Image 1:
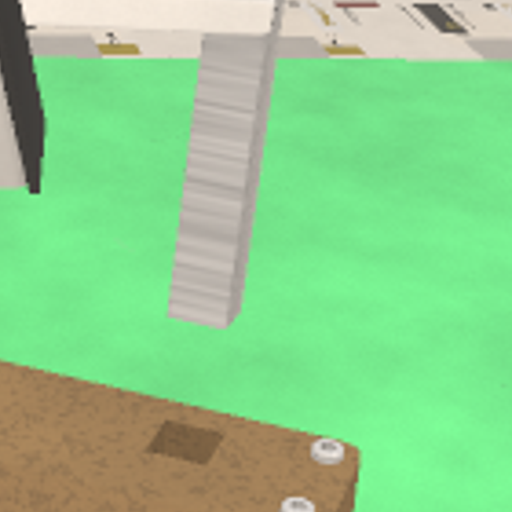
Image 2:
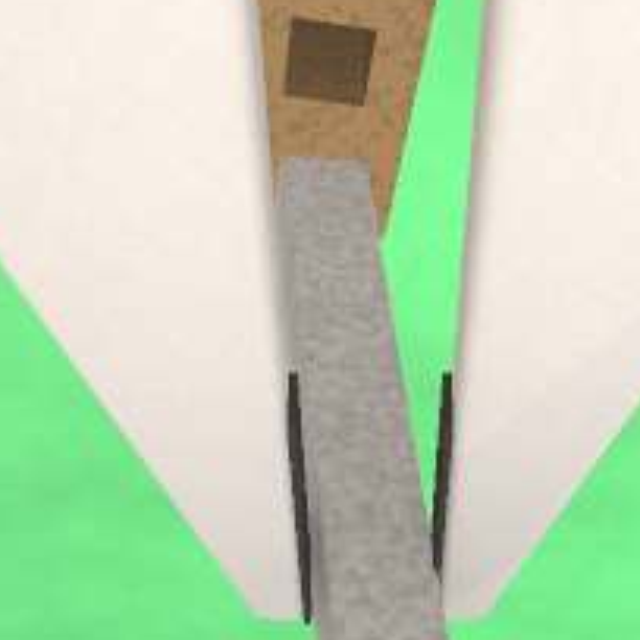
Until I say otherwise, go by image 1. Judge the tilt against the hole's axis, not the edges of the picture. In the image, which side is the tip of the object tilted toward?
Left
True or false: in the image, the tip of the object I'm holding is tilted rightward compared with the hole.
False
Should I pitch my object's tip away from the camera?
Yes.
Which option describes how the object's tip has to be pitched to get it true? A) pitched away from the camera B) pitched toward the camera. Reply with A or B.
A
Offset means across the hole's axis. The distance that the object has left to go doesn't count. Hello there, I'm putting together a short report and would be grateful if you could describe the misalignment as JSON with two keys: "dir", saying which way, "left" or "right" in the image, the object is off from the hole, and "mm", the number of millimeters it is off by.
{"dir": "right", "mm": 1}
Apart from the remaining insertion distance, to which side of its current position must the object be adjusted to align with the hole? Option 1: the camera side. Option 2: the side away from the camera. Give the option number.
2
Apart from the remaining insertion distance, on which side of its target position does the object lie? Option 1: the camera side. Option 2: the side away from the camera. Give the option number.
1
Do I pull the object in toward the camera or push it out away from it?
Push it out away from the camera, 1 mm.
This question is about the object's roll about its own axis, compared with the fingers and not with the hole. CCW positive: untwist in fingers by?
+8°
